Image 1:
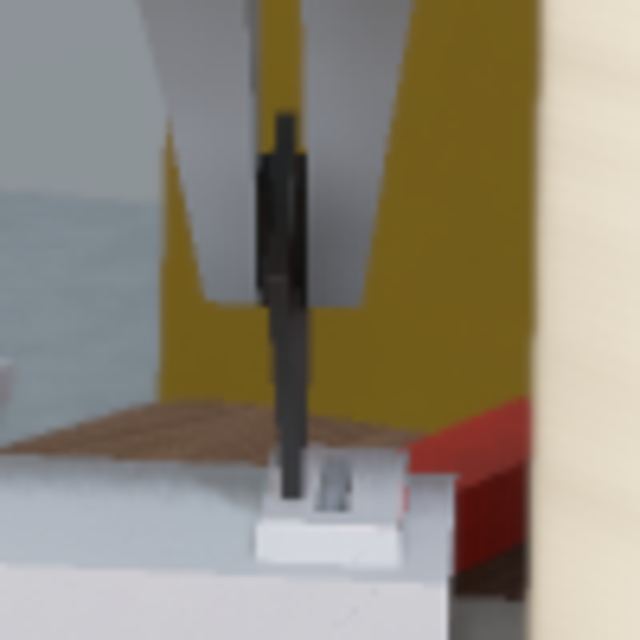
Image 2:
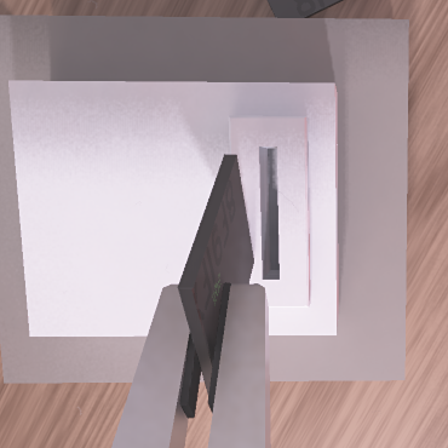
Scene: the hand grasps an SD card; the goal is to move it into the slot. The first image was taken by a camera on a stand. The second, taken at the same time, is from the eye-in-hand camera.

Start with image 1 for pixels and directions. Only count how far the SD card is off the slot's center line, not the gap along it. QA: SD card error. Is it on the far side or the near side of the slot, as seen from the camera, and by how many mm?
Far side, 1 mm

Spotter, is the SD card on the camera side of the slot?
No

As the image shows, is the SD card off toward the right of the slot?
No

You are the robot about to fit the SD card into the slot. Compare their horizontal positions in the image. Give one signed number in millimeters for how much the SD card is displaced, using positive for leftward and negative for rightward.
+4 mm

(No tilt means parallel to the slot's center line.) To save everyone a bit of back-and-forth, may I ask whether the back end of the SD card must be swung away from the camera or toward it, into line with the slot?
Away

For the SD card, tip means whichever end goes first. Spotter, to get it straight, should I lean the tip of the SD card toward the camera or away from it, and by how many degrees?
Toward the camera, 34°
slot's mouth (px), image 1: (335, 484)
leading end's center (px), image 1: (297, 416)
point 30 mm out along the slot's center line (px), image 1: (346, 199)
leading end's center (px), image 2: (240, 210)
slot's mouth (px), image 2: (269, 214)
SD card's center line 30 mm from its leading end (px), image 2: (204, 337)
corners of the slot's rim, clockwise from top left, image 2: (258, 146), (276, 146), (279, 279), (262, 279)
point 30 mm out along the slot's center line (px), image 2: (243, 228)
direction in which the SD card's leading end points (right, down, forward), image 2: [0.03, -0.69, 0.72]
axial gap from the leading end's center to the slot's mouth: 7 mm
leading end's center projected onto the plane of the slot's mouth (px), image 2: (246, 208)
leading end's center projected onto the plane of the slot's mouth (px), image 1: (295, 480)

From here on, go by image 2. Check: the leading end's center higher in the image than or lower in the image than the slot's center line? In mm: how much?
higher, 1 mm

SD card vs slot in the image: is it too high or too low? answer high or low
high

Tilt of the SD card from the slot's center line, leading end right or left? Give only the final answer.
right
